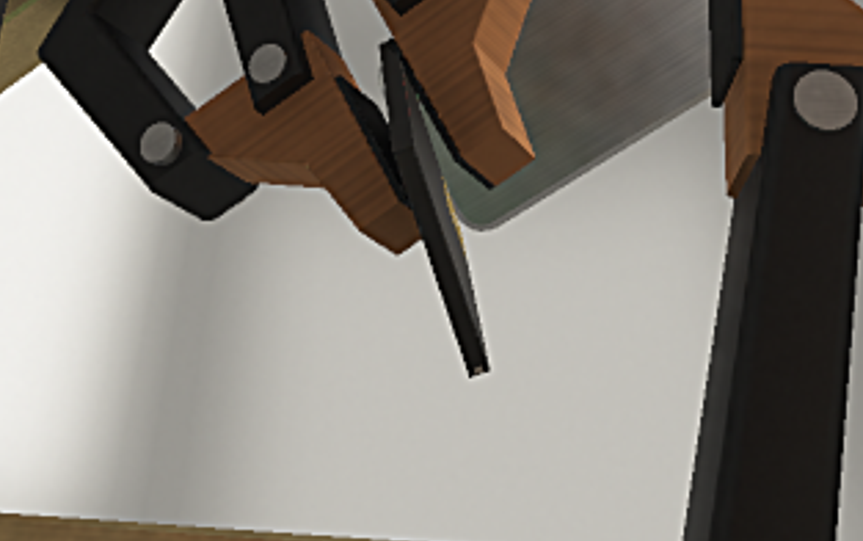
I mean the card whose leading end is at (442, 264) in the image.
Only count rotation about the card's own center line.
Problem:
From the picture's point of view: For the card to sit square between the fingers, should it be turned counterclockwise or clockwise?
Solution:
counterclockwise
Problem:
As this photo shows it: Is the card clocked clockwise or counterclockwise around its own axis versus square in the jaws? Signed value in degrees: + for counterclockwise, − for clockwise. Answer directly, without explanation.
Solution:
-18
